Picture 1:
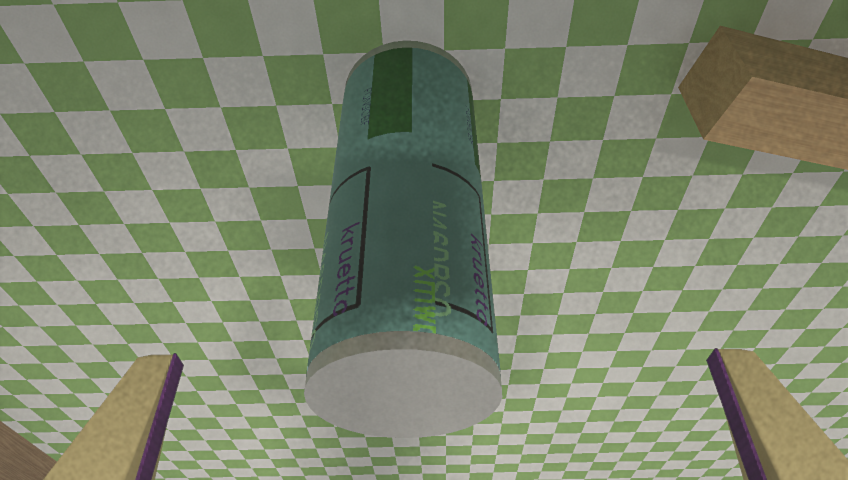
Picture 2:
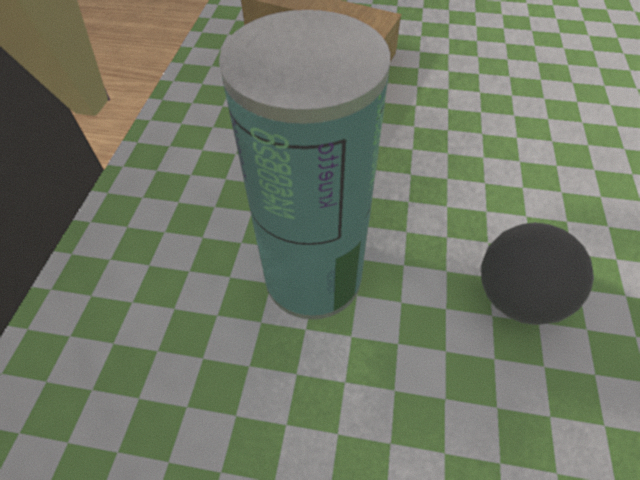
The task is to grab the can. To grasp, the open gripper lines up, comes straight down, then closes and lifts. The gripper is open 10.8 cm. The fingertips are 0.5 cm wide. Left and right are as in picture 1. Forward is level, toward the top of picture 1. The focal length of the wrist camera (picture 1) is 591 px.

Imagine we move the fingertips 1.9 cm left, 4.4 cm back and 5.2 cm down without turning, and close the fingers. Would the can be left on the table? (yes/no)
no

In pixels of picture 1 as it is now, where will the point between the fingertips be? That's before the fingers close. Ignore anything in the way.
(377, 278)

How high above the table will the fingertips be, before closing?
9.2 cm

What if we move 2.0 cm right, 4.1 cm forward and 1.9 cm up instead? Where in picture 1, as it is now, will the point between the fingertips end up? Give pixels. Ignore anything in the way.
(614, 324)

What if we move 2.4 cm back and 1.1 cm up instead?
(443, 451)
